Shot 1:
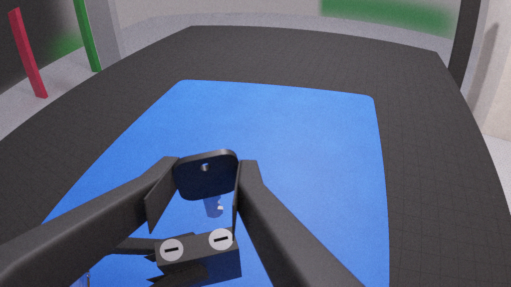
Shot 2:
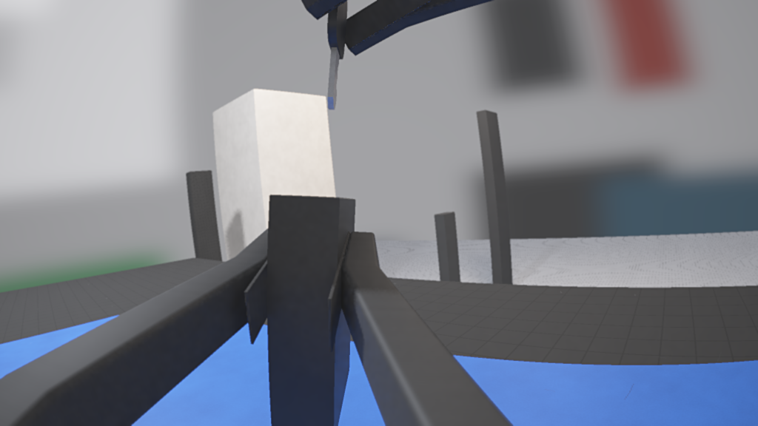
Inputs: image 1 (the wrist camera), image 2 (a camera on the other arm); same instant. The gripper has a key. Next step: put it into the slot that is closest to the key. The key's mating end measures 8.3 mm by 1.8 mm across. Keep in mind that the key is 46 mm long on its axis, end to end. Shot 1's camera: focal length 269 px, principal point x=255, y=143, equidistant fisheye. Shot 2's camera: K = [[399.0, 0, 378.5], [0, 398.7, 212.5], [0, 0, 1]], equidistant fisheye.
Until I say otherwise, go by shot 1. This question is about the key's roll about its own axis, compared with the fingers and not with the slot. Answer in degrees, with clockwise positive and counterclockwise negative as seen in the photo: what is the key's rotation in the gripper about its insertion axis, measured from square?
-18°

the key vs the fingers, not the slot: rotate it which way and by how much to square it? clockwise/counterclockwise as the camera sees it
clockwise, 18°

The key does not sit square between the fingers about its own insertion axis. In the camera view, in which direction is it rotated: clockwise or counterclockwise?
Counterclockwise
